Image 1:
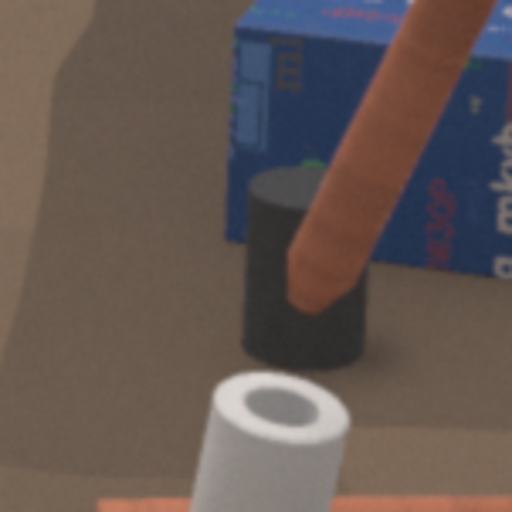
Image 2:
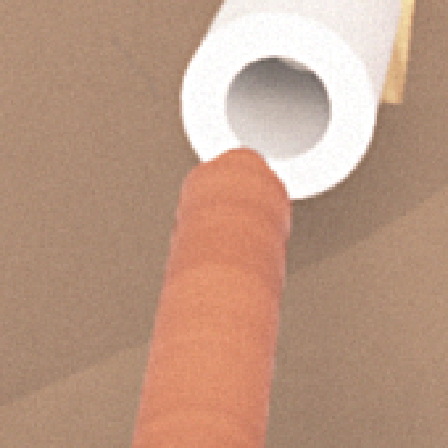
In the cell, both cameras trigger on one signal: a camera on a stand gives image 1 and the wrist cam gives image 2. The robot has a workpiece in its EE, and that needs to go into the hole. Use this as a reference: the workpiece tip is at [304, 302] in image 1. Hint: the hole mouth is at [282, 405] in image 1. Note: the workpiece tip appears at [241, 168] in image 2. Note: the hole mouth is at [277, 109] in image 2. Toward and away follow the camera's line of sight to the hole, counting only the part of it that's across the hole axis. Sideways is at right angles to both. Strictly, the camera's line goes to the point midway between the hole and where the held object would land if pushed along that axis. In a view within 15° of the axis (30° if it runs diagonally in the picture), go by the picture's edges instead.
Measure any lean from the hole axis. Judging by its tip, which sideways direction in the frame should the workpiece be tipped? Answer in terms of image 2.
Right
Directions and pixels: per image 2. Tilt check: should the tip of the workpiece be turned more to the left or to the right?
right
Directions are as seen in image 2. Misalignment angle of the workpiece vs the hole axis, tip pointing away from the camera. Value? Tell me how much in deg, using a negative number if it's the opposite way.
-11
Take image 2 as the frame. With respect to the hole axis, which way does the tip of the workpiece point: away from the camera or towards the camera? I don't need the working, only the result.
towards
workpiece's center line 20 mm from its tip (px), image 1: [374, 161]
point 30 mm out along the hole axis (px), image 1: [332, 177]
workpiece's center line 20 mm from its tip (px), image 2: [218, 317]
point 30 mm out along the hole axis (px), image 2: [228, 235]
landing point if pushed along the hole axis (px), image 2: [263, 113]
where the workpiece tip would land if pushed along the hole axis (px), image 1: [280, 410]
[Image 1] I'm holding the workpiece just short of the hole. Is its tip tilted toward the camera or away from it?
Away from the camera.
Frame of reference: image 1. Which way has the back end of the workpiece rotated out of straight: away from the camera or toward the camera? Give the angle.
Toward the camera, 2°
